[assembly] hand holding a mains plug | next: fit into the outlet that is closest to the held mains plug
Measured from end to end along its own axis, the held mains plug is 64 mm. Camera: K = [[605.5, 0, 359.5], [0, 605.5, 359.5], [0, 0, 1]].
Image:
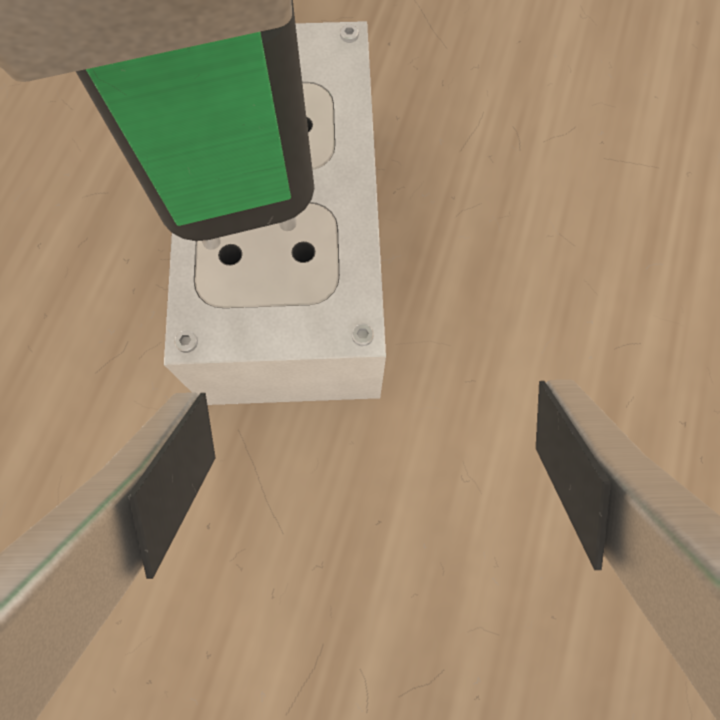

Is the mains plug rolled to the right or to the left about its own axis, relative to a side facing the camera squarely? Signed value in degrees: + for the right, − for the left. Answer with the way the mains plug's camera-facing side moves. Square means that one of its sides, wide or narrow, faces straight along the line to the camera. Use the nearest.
-4

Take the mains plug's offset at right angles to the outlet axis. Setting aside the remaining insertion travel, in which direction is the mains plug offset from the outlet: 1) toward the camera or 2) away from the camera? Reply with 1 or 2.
2

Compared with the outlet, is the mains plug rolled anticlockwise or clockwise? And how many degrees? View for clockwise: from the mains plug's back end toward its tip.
Anticlockwise, 13 degrees

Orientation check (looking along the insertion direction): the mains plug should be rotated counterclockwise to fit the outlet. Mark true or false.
False
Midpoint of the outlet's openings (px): (266, 253)
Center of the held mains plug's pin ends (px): (250, 233)
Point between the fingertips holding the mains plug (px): (215, 136)
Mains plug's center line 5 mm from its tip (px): (246, 222)
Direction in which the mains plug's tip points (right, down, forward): [0.00, 0.31, 0.95]
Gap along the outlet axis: 10 mm
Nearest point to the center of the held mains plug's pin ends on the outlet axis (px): (261, 234)
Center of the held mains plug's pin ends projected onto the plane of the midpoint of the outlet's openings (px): (256, 252)
